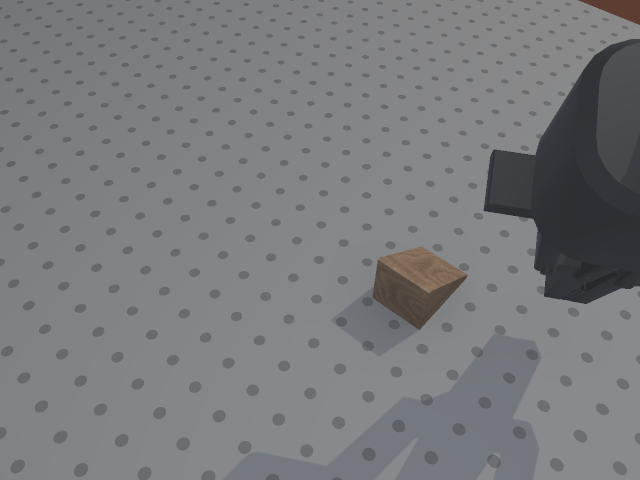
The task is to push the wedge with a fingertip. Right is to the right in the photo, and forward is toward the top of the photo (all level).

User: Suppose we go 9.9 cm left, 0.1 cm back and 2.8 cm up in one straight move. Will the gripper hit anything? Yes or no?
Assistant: No
